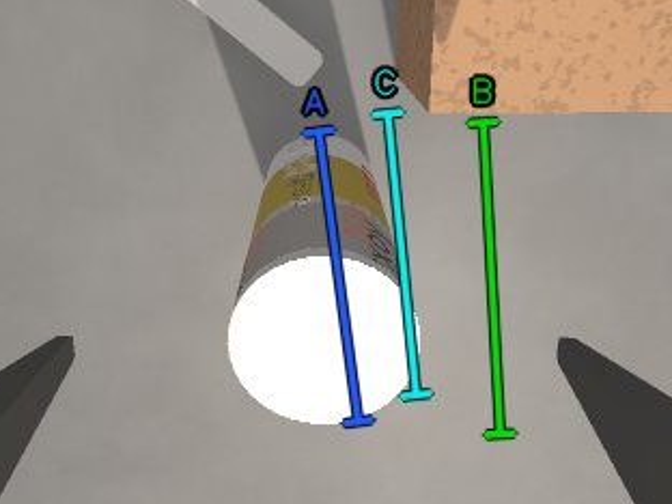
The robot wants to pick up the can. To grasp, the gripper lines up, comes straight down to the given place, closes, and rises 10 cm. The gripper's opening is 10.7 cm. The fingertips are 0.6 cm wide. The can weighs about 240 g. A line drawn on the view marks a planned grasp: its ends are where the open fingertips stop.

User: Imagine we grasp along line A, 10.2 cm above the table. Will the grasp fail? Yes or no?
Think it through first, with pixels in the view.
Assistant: Open fingertips: (318, 131) and (358, 421)
Way in: clear.
The fingers overlap it by 3.2 cm from their tips.
Width at the pads: 5.2 cm
Once gripped, the pads press on it head-on.
Weight: about 240 g
Center of mass: (321, 240), 0.6 cm horizontally from the middle of where it's gripped
The pads can hold that.
Answer: No
